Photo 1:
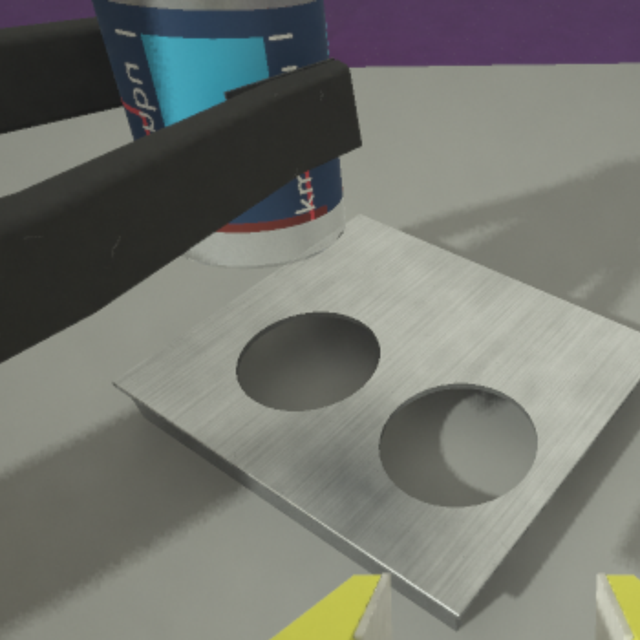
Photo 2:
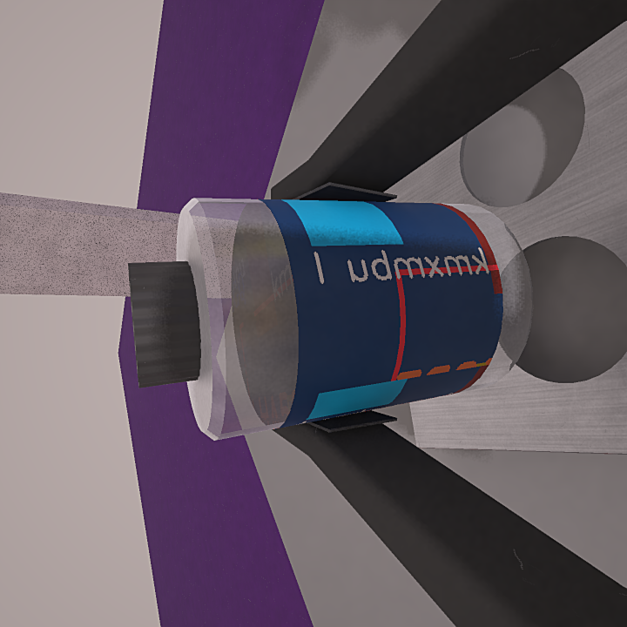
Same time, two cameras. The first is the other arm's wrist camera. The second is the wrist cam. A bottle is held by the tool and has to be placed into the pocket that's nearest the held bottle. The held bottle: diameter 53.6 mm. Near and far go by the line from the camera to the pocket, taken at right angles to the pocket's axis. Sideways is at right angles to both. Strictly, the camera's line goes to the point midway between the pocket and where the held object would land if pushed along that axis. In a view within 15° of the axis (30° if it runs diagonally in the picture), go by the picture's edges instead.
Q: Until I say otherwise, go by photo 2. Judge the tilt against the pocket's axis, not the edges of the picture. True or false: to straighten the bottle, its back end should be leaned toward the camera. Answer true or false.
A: true

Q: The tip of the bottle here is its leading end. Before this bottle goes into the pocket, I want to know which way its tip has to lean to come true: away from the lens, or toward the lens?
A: Away from the lens

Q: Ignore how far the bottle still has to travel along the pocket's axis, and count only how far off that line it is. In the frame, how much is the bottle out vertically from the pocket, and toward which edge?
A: 3 mm, toward the top edge

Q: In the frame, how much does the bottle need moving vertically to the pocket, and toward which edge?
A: 3 mm, toward the bottom edge

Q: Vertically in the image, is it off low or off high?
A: High

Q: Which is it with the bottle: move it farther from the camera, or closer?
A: Move it farther from the camera, 5 mm.

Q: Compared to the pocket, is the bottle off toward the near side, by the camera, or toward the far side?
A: Toward the near side, 5 mm.

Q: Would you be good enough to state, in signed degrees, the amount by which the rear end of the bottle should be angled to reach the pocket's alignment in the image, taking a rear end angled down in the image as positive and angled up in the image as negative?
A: -5°
